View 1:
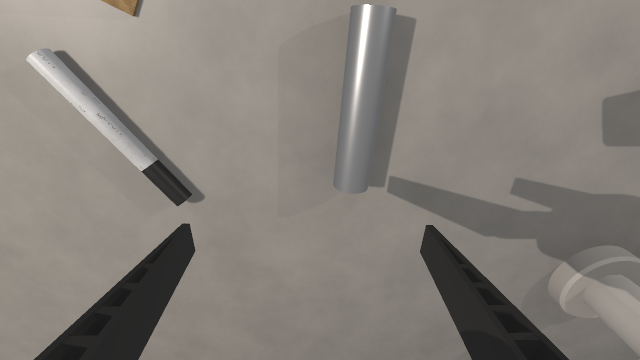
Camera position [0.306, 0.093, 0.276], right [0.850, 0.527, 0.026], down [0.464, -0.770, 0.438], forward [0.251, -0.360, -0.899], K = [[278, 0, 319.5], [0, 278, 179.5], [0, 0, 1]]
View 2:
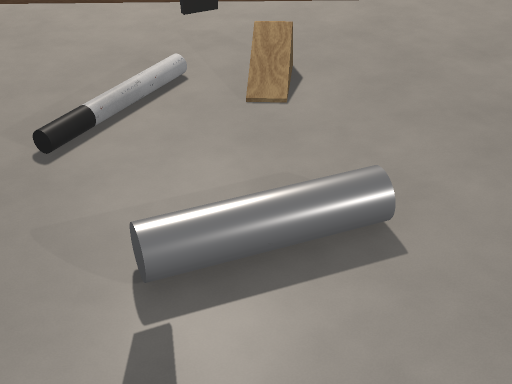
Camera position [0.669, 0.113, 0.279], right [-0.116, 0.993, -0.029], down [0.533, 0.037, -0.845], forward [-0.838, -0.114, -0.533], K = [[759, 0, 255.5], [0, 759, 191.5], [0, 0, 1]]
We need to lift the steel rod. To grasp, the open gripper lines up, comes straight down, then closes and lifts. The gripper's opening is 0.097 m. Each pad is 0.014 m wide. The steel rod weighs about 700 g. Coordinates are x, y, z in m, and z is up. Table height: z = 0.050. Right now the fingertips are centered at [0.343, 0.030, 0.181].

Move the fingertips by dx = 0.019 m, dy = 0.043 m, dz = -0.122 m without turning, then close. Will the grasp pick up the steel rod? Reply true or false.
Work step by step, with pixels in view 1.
Open fingertips: [298, 110] and [422, 112]
Their height above the table: 0.009 m
Way in: clear.
The fingers overlap it by 0.021 m from their tips.
Width at the pads: 0.029 m
Once gripped, the pads press on it head-on.
Weight: about 700 g
Center of mass: [360, 108], 0.003 m horizontally from the middle of where it's gripped
The pads can hold that.
Answer: true

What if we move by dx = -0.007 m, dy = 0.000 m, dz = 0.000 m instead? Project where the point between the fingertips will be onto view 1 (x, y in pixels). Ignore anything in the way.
[295, 231]

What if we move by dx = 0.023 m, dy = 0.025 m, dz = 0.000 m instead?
[390, 218]

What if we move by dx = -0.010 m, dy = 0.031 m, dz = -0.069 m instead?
[322, 122]

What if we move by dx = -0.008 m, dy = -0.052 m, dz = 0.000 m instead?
[239, 305]
